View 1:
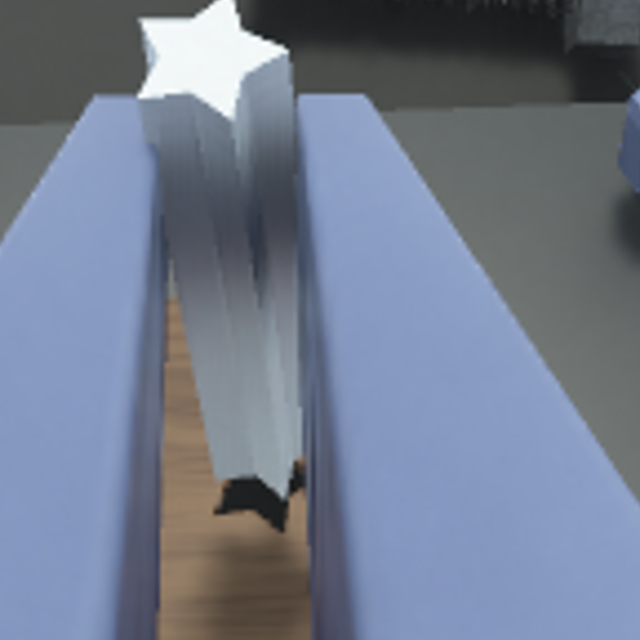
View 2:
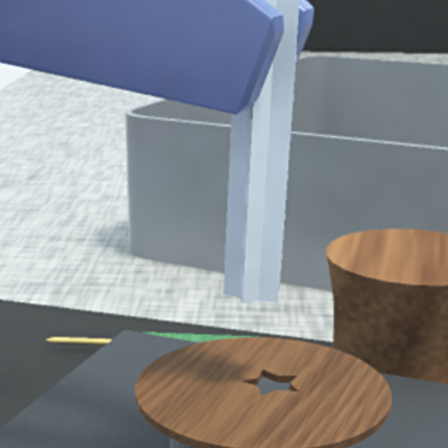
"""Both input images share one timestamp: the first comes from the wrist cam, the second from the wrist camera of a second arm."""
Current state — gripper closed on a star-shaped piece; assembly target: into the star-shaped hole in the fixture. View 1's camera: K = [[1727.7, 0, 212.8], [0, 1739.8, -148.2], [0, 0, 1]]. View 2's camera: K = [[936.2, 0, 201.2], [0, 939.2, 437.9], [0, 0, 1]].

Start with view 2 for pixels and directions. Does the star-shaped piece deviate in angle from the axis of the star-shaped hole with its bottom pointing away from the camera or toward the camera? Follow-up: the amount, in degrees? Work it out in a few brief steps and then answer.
If it were straight, the star-shaped piece would be seen about 70° from end-on
It's seen about 74° from end-on
Its upper end leans 74 - 70 = 4° away from the camera, so its bottom points toward the camera
So: toward, 4°

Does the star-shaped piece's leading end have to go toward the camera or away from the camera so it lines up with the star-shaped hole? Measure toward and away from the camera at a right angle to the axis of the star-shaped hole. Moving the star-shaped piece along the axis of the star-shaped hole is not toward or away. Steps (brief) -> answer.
View 2: bottom at (253, 296), star-shaped hole at (272, 381)
View 1: bottom at (265, 443), star-shaped hole at (261, 477)
Let g be the gap along the axis, d the offset away from view 2's camera, and s the offset to the right in view 2
s ≈ -4.2 mm
In view 2 it looks 15.9 mm out along the axis: 0.9 g + 0.43 d + 0.01 s = 15.9
In view 1 it looks 0.3 mm across the axis (right is positive): -0.93 d - 0.38 s = 0.3
Solving: g = 17.0 mm, d = 1.4 mm
So: toward

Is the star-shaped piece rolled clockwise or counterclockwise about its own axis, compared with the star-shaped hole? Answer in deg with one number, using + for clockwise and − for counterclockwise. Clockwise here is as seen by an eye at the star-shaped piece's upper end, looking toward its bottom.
2

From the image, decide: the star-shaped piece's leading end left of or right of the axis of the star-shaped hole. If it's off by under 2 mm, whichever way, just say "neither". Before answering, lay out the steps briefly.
Bottom at (253, 296), star-shaped hole at (272, 381)
Gap along the axis ≈ 17.0 mm
Pushed straight in, it lands at (250, 378)
Its miss has a component of 21.3 px left
Scale that way ≈ 5.1 px/mm
Offset = 21.3 / 5.1 = 4.2 mm
So: left

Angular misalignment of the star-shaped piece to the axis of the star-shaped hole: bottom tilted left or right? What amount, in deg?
left, 1°
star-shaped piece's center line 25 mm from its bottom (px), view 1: (244, 308)
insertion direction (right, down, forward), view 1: [0.01, 0.70, 0.72]
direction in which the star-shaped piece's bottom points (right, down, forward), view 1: [0.09, 0.69, 0.72]
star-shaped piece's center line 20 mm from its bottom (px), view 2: (260, 187)
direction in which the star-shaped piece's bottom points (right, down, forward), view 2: [-0.03, 0.91, 0.42]
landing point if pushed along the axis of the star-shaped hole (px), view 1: (263, 520)
